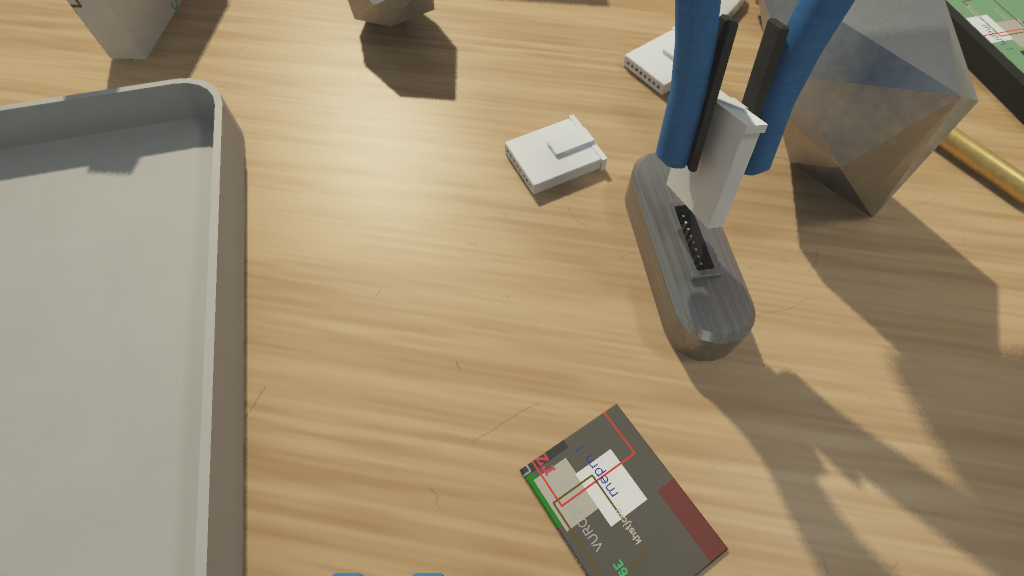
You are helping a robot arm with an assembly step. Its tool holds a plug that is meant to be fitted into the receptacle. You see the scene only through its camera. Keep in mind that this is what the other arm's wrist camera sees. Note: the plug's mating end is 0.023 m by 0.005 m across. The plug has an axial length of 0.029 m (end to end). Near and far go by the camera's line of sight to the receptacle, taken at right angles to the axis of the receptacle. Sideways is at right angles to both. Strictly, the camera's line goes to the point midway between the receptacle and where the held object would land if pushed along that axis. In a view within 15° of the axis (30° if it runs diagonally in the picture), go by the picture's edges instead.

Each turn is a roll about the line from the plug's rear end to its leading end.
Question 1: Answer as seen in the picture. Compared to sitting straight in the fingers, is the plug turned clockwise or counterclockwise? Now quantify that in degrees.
21.0 degrees counterclockwise
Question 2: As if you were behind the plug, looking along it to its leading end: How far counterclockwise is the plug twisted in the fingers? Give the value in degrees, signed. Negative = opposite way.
+21.0
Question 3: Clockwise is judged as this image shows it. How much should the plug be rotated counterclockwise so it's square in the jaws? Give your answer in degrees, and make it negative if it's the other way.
-21.0
